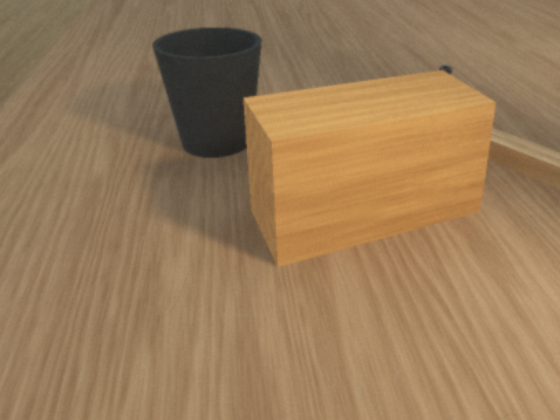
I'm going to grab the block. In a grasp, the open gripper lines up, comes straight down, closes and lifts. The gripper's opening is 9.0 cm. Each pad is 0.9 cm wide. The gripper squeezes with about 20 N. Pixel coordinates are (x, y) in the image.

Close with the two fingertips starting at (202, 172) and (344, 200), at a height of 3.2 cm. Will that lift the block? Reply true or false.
false
